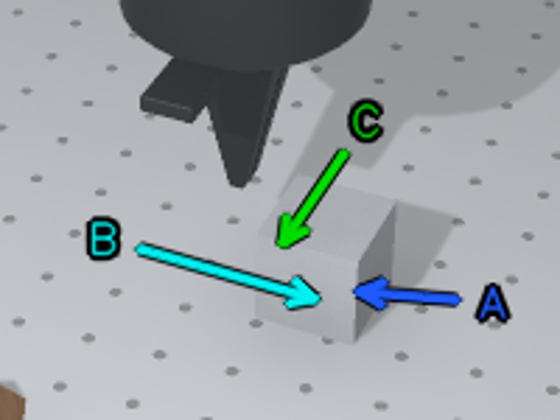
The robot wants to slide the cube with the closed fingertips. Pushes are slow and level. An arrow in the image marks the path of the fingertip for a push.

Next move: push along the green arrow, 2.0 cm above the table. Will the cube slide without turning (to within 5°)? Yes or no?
No
